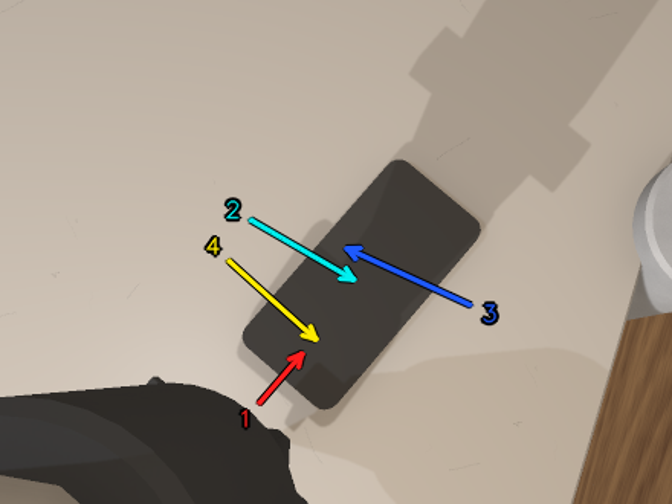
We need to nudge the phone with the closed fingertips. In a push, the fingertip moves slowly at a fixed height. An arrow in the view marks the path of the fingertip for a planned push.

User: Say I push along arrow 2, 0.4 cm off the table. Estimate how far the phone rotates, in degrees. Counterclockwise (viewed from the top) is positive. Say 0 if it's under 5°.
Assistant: 0
